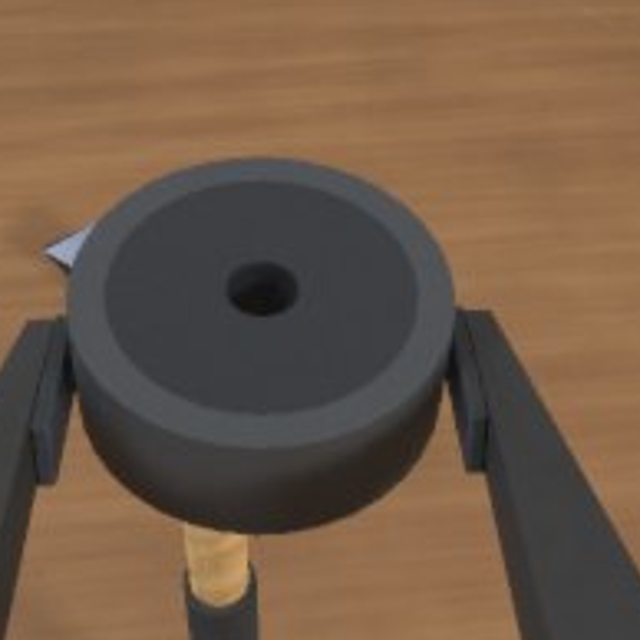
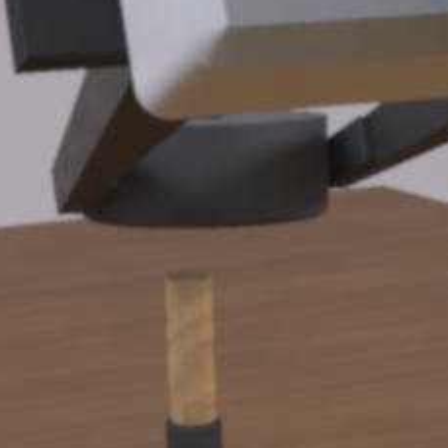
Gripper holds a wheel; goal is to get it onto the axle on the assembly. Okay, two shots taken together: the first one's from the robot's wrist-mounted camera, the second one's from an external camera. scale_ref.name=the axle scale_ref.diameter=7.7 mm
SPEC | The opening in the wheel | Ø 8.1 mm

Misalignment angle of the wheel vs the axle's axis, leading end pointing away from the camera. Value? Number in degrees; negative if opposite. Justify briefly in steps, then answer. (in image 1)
If it were straight, the wheel would be seen about 35° from end-on
It's seen about 38° from end-on
Its top leans 38 - 35 = 3° away from the camera, so its leading end points toward the camera
So: -3

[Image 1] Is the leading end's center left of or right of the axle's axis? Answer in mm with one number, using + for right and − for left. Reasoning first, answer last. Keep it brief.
Leading end at (260, 383), axle at (211, 481)
Gap along the axis ≈ 8.8 mm
Pushed straight on, it lands at (262, 424)
Its miss has a component of 54.3 px right
Scale that way ≈ 8.25 px/mm
Offset = 54.3 / 8.25 = 6.6 mm
So: 6.6

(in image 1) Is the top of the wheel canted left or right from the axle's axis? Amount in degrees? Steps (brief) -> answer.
Leading end at (260, 383)
10 mm back along its center line: (261, 328)
If it were straight, that would be at (258, 332)
The difference has a component of 3.0 px right
At about 8.8 px/mm, that's 3.0 / 8.8 = 0.3 mm
Its top leans asin(0.3 / 10) = 2° that way, so its leading end points left
So: Right, 2°

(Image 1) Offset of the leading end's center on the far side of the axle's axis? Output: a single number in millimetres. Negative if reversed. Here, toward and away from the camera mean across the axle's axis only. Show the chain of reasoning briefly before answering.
Image 1: leading end at (260, 383), axle at (211, 481)
Image 2: leading end at (205, 214), axle at (188, 276)
Let g be the gap along the axis, d the offset away from image 1's camera, and s the offset to the right in image 1
s ≈ 6.6 mm
In image 1 it looks 10.8 mm out along the axis: 0.52 g + 0.85 d - 0.03 s = 10.8
In image 2 it looks 10.6 mm out along the axis: 0.98 g + 0.19 d + 0.08 s = 10.6
Solving: g = 8.8 mm, d = 7.5 mm
So: 7.5
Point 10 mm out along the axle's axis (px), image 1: (207, 435)
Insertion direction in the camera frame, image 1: [-0.02, 0.66, 0.75]
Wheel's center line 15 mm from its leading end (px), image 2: (202, 127)
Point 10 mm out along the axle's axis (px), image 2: (186, 218)
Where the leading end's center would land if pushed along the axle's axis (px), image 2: (206, 264)

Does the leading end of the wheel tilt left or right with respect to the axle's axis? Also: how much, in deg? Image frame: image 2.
Left, 1°
